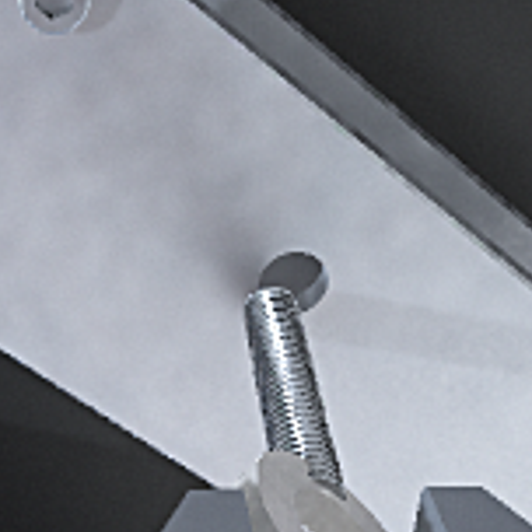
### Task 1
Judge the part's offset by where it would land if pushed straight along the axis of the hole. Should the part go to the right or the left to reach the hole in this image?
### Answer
The right

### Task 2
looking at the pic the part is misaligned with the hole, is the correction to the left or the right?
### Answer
to the right

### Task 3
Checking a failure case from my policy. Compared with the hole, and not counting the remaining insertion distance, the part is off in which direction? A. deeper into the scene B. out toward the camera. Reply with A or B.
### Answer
A

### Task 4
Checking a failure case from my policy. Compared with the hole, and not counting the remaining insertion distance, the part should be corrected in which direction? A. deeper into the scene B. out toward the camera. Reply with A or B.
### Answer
B

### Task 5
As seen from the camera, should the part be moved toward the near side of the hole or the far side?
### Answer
near
